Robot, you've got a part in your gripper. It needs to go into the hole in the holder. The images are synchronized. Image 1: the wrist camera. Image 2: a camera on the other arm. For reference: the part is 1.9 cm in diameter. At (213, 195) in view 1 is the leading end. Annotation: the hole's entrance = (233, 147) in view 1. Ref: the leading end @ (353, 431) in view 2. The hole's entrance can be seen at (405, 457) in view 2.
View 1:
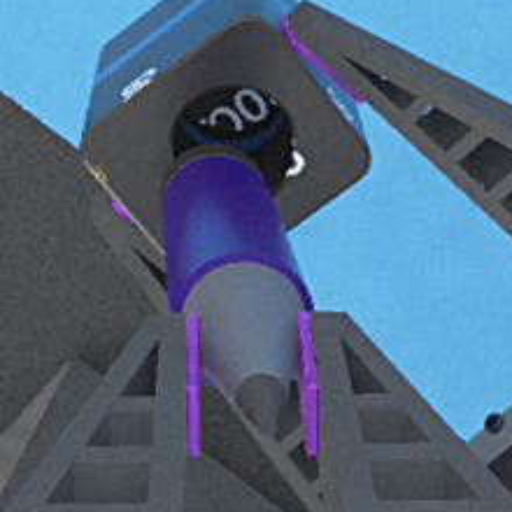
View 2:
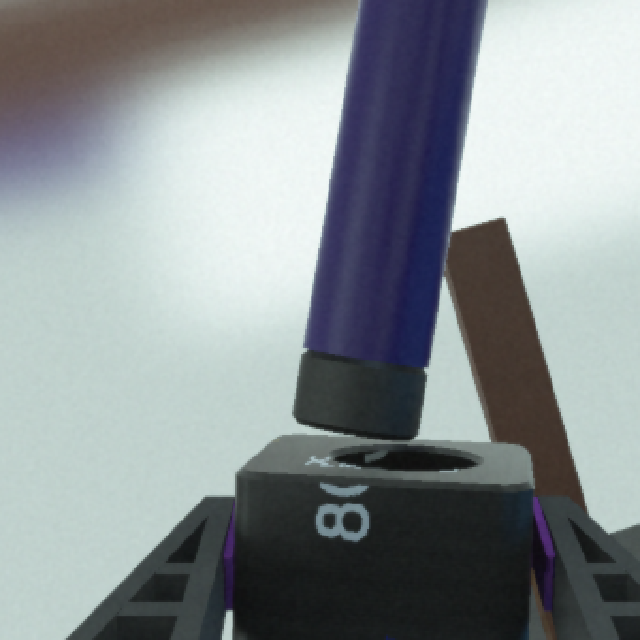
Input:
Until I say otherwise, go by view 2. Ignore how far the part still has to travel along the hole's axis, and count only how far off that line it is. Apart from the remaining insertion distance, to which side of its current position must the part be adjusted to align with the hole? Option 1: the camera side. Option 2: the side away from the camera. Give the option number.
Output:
2
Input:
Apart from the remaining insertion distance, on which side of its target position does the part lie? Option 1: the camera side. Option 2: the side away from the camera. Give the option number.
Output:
1
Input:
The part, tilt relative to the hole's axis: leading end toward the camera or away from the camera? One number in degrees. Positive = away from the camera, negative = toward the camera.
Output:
-4
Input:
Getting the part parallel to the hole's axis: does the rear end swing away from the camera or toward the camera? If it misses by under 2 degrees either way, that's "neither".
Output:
toward
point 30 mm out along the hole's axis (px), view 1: (237, 210)
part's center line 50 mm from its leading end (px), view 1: (231, 274)
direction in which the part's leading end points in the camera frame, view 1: [-0.04, -0.13, 0.99]
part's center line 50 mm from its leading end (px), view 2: (407, 98)
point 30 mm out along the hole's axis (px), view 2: (411, 257)
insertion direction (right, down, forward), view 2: [-0.03, 1.00, 0.05]
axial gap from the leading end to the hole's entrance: 4 mm
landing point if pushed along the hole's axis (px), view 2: (353, 458)
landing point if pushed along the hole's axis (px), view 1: (212, 187)
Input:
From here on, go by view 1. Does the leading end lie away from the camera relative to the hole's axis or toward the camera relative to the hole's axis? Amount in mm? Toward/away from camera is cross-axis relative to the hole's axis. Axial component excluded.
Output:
away, 7 mm
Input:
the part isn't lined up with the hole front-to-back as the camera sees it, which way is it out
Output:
back, away from the camera
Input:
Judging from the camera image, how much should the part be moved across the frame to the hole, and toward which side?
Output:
4 mm toward the right
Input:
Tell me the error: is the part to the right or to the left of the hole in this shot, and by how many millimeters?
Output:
To the left, 4 millimeters
